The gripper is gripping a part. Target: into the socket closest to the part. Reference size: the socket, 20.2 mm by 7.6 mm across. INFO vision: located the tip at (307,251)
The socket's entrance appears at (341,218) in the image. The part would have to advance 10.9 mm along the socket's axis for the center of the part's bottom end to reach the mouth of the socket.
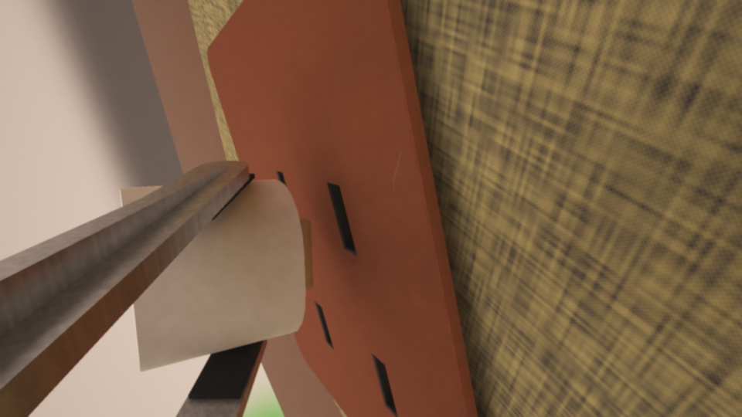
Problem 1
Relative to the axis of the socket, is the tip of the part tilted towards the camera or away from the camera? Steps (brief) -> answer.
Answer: If it were straight, the part would be seen about 75° from end-on
It's seen about 68° from end-on
Its rear end leans 75 - 68 = 7° towards the camera, so its tip points away from the camera
Answer: away
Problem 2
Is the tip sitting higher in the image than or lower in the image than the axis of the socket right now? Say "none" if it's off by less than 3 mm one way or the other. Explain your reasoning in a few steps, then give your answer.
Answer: Tip at (307,251), socket at (341,218)
Gap along the axis ≈ 10.9 mm
Pushed straight in, it lands at (340,237)
Its miss has a component of 17.2 px down in the image
Scale that way ≈ 3.42 px/mm
Offset = 17.2 / 3.42 = 5.0 mm
Answer: lower
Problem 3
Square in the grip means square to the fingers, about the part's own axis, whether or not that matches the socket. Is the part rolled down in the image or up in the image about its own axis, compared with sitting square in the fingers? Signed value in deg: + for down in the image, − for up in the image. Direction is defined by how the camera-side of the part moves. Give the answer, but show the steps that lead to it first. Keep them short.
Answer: Across its tip, its midline runs from (305,219) to (308,282)
Square in the fingers, that would run from (308,220) to (306,280)
So it's rolled about 10° up in the image
Answer: -10
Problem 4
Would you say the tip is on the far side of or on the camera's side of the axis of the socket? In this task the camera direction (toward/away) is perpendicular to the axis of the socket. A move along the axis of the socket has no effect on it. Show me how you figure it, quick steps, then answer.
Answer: Tip at (307,251), socket at (341,218)
Gap along the axis ≈ 10.9 mm
Pushed straight in, it lands at (340,237)
Its miss has a component of 8.2 px away from the camera
Scale that way ≈ 1.17 px/mm
Offset = 8.2 / 1.17 = 7.0 mm
Answer: far side
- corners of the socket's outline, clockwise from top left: (327,183), (338,186), (355,254), (344,248)
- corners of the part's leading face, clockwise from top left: (301,217), (310,220), (313,286), (303,279)
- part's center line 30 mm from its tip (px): (195,268)
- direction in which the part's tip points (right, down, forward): [0.84, -0.09, 0.53]
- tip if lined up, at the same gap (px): (306,232)
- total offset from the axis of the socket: 8.6 mm
